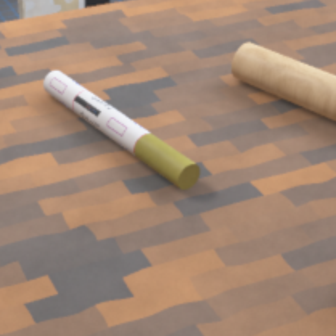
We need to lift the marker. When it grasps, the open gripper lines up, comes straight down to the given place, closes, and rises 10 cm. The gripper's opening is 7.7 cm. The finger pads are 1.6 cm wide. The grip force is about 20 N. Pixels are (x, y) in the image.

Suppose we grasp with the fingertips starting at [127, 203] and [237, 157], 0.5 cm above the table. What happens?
It's held firmly, and lifts cleanly.
